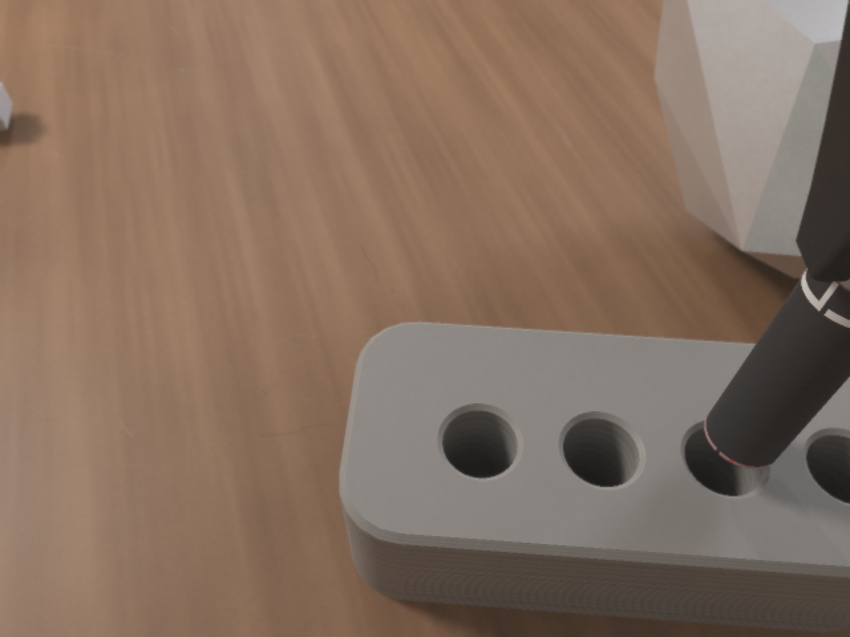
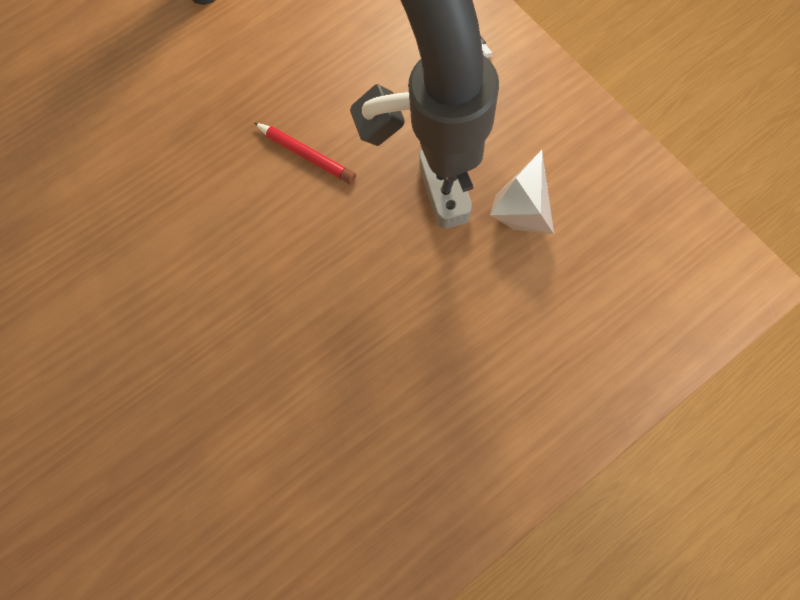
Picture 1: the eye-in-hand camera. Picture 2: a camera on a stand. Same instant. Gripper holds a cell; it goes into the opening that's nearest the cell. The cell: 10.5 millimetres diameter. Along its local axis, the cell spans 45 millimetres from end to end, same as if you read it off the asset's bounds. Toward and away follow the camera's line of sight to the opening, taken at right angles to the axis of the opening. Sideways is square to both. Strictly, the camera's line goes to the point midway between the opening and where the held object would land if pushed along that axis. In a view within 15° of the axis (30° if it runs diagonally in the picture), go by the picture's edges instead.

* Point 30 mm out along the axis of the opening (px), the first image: [821, 338]
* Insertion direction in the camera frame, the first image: [-0.02, 0.60, 0.80]
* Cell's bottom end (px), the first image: [740, 437]
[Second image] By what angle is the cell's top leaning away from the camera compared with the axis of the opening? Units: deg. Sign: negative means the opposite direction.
-1
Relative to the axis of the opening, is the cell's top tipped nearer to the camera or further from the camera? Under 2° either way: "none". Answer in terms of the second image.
none
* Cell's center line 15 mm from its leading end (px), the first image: [790, 372]
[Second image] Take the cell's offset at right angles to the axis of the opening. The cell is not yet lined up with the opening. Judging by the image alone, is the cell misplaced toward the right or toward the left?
Toward the right
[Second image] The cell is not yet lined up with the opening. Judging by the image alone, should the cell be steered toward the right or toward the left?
Toward the left
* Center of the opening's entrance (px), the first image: [724, 458]
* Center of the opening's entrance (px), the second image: [445, 189]
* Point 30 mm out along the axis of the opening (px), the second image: [446, 176]
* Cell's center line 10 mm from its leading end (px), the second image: [447, 183]
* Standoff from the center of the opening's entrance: 5.1 mm
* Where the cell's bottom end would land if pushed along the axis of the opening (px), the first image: [727, 453]
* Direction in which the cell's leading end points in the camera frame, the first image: [-0.08, 0.66, 0.74]
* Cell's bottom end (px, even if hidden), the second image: [446, 187]
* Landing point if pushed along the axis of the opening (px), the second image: [446, 190]
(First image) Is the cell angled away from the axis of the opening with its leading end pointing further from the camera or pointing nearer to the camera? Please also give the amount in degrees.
6° nearer
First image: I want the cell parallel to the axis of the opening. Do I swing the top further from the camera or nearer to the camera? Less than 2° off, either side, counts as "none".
Nearer
